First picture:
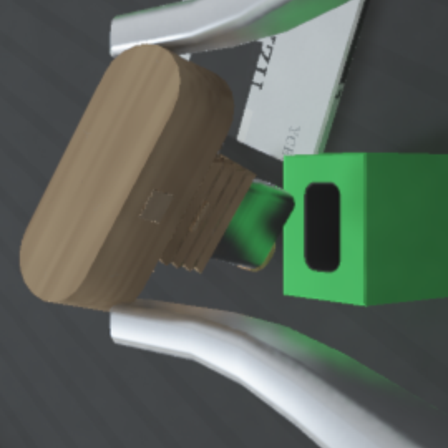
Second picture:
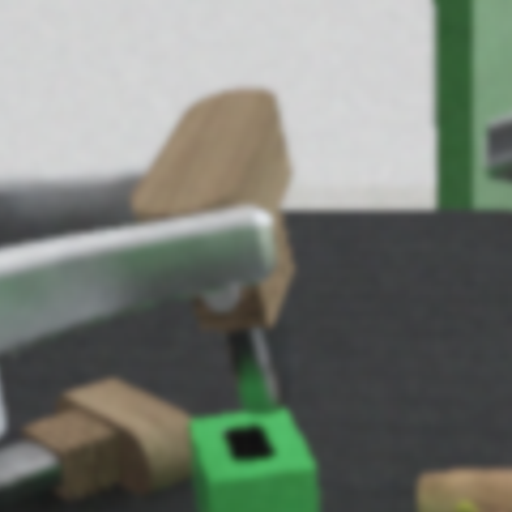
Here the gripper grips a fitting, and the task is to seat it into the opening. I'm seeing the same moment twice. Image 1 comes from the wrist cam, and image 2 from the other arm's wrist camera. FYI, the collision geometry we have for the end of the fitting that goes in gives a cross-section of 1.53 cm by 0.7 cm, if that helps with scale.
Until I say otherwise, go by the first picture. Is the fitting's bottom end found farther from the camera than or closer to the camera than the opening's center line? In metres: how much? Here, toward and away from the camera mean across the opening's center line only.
0.0049 m farther
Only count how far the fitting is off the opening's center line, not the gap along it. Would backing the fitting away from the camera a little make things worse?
Yes
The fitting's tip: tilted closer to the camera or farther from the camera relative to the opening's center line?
Farther
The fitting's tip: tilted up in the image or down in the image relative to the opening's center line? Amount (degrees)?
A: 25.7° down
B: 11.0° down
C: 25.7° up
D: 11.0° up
B
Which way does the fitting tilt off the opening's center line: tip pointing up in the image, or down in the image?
Down
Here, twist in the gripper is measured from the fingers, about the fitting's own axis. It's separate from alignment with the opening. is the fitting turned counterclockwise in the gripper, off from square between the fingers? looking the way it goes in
no
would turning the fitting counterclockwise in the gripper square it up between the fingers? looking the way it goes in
yes
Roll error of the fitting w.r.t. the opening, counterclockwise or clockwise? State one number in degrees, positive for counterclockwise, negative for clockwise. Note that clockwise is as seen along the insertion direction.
-25.2
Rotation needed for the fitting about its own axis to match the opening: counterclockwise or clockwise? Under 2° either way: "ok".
Counterclockwise
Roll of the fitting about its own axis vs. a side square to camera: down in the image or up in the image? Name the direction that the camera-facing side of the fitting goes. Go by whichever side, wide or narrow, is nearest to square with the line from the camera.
Down
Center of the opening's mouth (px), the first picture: (321, 226)
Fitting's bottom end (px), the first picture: (264, 227)
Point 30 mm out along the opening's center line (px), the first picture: (197, 231)
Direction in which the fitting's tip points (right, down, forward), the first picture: [0.74, 0.20, 0.64]
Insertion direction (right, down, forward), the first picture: [0.86, 0.00, 0.51]
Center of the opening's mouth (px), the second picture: (248, 442)
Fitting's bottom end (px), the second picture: (271, 389)
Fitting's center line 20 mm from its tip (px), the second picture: (246, 291)
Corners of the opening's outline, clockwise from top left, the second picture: (220, 428), (261, 422), (277, 457), (234, 464)
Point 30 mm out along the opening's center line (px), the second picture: (233, 276)
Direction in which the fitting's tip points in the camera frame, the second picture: [0.17, 0.77, 0.62]
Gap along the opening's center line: 0.0093 m
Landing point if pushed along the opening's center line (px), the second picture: (275, 438)
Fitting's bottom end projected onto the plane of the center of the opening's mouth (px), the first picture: (300, 226)
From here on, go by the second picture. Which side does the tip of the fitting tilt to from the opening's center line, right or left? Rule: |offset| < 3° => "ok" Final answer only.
Right
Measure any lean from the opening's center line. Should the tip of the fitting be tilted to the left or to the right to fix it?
The tip should be tilted to the left.
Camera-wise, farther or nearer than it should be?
Farther
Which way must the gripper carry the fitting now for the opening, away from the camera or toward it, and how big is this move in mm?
Toward the camera, 0.8 mm.
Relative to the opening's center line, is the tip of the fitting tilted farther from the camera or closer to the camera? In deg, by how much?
13.4° farther
